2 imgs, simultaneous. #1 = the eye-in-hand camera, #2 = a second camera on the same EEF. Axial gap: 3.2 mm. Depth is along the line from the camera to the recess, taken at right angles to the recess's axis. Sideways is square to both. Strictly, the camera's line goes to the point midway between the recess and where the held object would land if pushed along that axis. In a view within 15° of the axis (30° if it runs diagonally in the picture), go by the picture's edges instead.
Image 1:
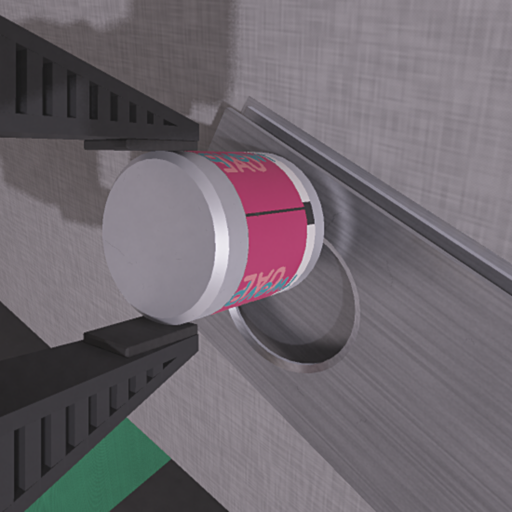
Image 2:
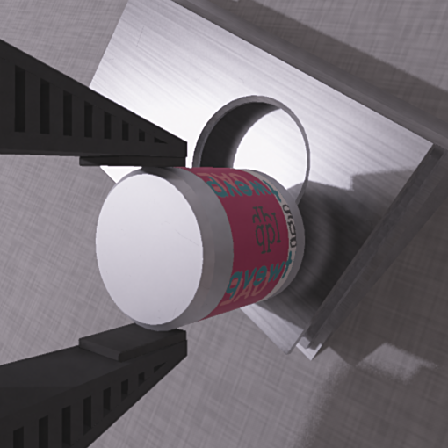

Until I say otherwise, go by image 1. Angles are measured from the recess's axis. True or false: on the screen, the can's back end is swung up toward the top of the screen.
True
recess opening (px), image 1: (285, 295)
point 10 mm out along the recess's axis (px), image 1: (267, 304)
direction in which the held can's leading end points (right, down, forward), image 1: [0.68, 0.01, 0.73]
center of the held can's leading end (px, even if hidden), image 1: (263, 221)
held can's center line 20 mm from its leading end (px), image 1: (223, 227)
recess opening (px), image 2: (245, 164)
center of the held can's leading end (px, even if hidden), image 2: (247, 233)
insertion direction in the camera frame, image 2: [0.68, 0.10, 0.73]
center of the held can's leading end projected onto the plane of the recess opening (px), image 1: (269, 220)
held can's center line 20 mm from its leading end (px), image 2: (209, 239)
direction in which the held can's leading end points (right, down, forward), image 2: [0.68, 0.01, 0.73]
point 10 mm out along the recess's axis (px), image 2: (228, 161)
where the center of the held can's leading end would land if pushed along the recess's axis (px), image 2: (253, 234)
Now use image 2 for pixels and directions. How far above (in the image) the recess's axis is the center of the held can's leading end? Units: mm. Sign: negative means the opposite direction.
-22.7
